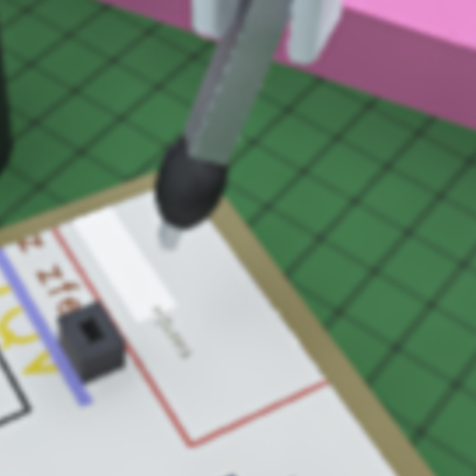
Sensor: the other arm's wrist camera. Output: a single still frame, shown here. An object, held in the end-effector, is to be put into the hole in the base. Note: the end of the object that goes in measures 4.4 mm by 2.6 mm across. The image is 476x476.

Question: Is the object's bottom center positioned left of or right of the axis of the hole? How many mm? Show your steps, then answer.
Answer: Bottom at x=165, y=243, hole at x=91, y=329
Gap along the axis ≈ 11.6 mm
Pushed straight in, it lands at x=162, y=287
Its miss has a component of 70.5 px right
Scale that way ≈ 6.05 px/mm
Offset = 70.5 / 6.05 = 11.7 mm
=> Right, 11.7 mm
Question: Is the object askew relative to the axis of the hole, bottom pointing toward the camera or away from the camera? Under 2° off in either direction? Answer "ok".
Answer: Toward
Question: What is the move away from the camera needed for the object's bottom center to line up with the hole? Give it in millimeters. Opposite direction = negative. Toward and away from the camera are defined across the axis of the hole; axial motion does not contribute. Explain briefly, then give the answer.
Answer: Bottom at x=165, y=243, hole at x=91, y=329
Gap along the axis ≈ 11.6 mm
Pushed straight in, it lands at x=162, y=287
Its miss has a component of 43.4 px away from the camera
Scale that way ≈ 4.87 px/mm
Offset = 43.4 / 4.87 = 8.9 mm
=> -8.9
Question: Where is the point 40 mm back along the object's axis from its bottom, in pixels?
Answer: x=254, y=28
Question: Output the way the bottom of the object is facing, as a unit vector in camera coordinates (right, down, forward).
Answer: [-0.34, 0.75, 0.57]
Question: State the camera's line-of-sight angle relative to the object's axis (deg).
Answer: 56°
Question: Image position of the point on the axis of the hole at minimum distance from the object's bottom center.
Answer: x=90, y=286
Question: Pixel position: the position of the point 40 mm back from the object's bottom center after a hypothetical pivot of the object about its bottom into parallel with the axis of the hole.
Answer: x=176, y=55
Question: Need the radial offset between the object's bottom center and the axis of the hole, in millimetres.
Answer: 14.7 mm
